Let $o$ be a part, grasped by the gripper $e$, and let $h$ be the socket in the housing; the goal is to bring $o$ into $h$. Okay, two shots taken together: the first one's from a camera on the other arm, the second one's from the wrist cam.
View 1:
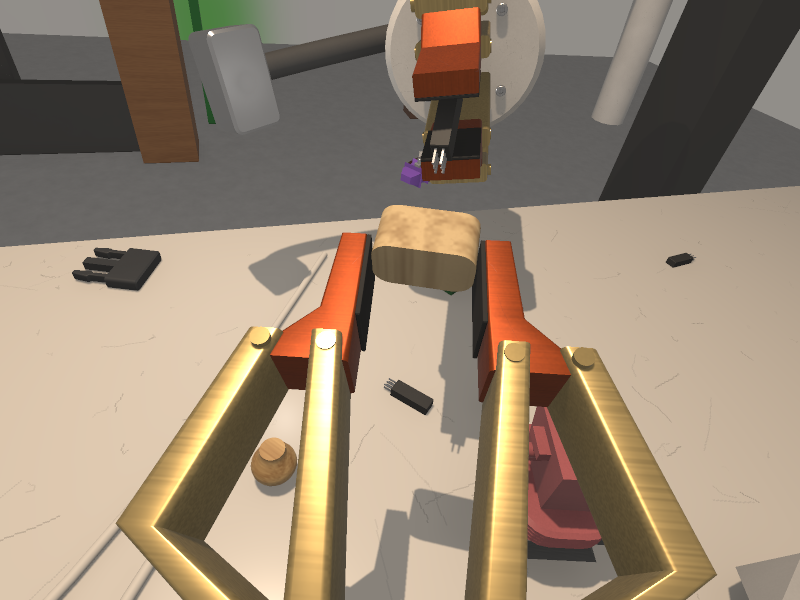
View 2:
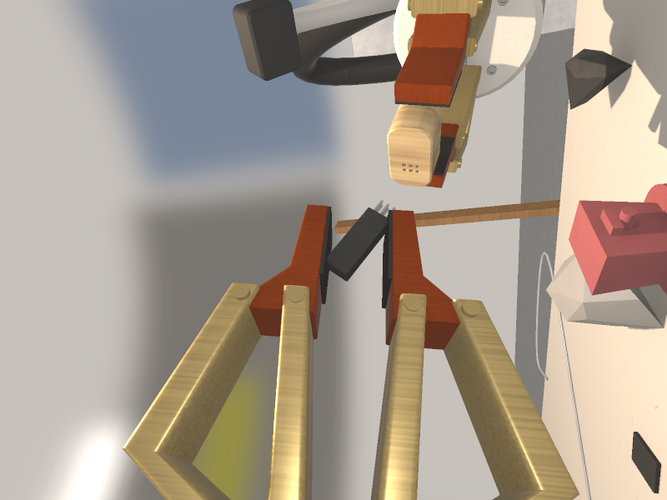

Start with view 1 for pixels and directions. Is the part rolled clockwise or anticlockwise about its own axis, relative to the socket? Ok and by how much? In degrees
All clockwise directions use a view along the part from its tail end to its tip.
9.3 deg clockwise

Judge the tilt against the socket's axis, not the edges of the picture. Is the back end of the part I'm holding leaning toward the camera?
Yes.

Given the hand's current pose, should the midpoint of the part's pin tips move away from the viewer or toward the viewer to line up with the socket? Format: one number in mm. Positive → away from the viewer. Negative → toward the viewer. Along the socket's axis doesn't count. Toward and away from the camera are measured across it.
1

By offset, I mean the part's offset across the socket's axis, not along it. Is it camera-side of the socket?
Yes.

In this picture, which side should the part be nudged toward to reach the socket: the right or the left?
It should be nudged toward the right.

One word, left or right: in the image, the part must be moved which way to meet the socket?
right
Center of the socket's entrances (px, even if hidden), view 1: (444, 230)
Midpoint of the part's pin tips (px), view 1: (438, 168)
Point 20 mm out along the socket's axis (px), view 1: (452, 184)
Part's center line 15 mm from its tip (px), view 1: (445, 128)
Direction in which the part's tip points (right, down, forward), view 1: [-0.19, 0.95, -0.26]
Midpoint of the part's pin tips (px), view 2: (388, 206)
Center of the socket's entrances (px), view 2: (410, 168)
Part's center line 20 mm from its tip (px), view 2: (354, 248)
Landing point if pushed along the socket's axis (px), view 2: (406, 157)
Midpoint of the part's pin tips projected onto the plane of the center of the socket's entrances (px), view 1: (427, 223)

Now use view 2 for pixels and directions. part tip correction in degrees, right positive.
-16.9

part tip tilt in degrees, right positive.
16.9
